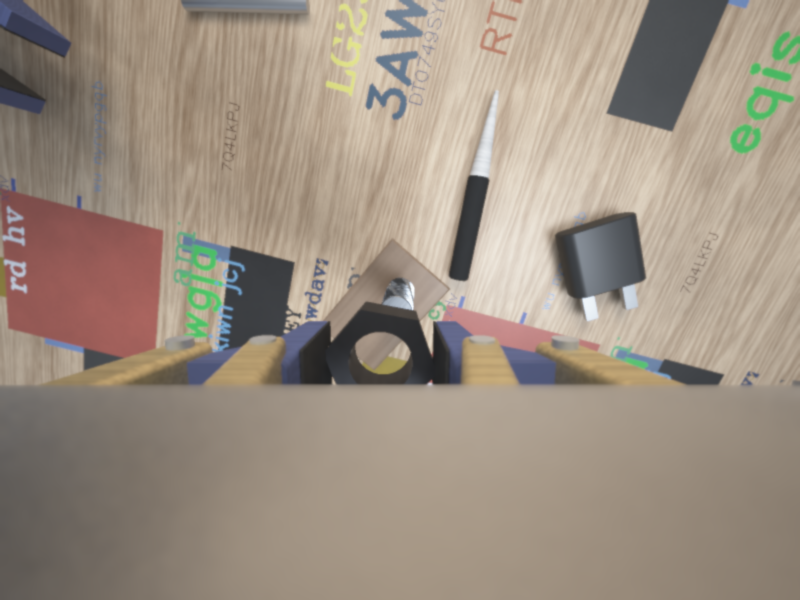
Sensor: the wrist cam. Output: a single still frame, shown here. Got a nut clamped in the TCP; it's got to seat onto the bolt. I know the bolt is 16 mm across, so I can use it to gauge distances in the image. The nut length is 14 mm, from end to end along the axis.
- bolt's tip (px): [396, 312]
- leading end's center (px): [383, 347]
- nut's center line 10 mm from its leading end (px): [381, 358]
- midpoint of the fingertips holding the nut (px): [382, 357]
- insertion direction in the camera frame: [0.04, -0.26, 0.97]
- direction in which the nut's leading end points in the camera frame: [0.00, -0.15, 0.99]
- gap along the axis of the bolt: 58 mm
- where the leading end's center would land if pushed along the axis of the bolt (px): [394, 298]
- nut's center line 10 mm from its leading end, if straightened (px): [379, 362]
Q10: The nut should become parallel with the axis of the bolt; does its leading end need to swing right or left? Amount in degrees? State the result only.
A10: right, 1°
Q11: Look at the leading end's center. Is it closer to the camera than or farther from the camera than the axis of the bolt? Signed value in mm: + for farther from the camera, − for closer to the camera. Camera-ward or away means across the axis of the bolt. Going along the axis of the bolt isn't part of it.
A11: -6
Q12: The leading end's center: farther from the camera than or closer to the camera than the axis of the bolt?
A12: closer
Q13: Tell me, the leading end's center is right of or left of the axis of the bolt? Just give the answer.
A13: left
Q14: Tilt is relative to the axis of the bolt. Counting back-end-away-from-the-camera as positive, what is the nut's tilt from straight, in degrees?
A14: -7 degrees
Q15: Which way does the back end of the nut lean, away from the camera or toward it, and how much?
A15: Toward the camera, 7 degrees.
